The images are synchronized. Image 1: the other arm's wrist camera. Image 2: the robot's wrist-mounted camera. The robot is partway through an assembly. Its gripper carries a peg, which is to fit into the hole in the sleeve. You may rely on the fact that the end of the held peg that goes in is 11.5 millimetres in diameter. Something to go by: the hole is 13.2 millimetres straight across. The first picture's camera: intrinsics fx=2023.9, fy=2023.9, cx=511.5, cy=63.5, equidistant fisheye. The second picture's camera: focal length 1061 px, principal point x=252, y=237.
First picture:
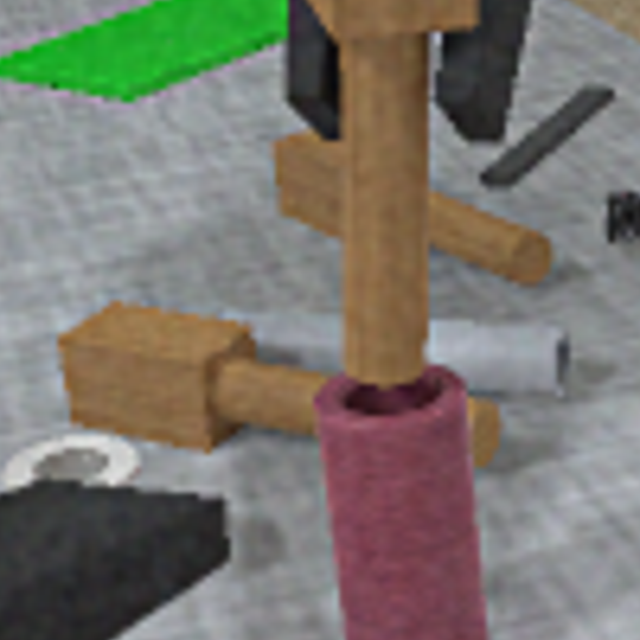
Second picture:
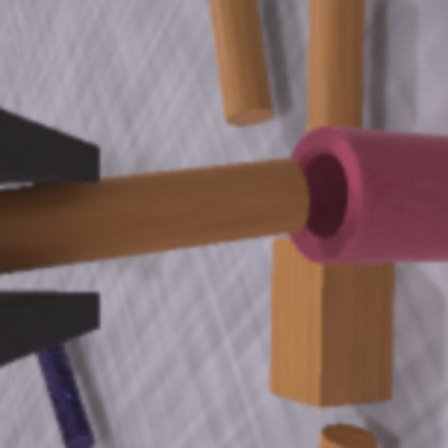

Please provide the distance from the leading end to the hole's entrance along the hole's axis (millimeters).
5 mm

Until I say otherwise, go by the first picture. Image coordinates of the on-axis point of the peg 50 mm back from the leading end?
x=385, y=25

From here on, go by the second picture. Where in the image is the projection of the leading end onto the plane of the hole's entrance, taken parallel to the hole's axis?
x=315, y=196

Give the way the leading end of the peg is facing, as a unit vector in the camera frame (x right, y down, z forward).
[0.89, -0.13, 0.44]

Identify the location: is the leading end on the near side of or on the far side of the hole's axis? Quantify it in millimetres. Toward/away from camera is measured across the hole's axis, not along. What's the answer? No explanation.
far side, 1 mm

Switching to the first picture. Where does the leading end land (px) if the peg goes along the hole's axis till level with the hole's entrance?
x=388, y=394

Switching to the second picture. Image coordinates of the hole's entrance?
x=318, y=195

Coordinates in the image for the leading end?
x=289, y=195

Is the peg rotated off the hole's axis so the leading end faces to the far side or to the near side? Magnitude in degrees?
near side, 5°

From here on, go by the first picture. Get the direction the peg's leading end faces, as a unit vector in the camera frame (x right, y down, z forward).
[-0.03, 0.92, 0.40]

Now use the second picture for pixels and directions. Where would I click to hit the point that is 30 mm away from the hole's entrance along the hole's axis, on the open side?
x=141, y=190

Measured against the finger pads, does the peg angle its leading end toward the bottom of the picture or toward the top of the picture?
up

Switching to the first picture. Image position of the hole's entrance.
x=389, y=391

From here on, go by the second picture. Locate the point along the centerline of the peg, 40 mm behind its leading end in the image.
x=31, y=227

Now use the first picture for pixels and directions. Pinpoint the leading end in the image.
x=385, y=363

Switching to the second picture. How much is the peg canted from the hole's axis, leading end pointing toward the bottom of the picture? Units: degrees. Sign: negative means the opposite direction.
-8

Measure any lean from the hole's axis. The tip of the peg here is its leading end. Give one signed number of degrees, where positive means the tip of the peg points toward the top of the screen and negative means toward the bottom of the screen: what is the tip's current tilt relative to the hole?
8

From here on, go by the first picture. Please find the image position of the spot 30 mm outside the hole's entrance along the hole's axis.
x=368, y=188

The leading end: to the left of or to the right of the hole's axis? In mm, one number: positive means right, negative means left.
0

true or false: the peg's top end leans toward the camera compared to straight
true
